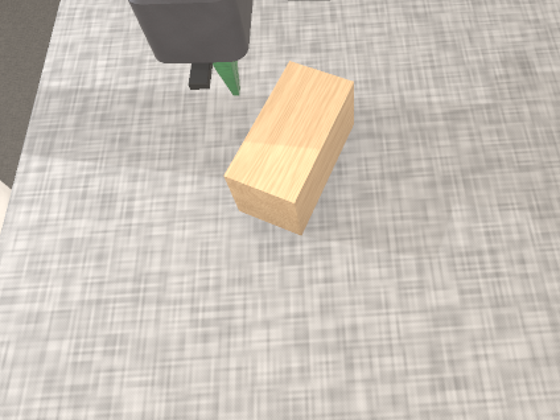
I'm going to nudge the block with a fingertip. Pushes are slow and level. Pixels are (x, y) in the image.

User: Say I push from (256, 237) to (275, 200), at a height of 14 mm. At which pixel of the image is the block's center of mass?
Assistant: (295, 147)

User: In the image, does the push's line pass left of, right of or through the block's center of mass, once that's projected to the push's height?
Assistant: Through it

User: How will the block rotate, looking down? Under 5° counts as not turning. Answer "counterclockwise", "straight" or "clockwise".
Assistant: straight
